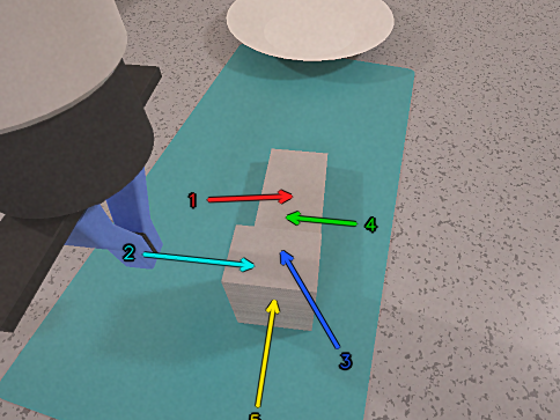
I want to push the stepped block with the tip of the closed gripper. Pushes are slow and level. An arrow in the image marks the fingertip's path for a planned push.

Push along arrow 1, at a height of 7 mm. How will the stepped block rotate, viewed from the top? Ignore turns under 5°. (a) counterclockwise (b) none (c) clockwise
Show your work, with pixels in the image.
The push goes from (209, 199) to (289, 196).
In the image, it goes mostly right.
The center of mass is at (284, 244). Projected to the push's height, it's at (284, 255).
The push's line passes above the center of mass.
Pushing right, above the center of mass, turns it clockwise.
Answer: c
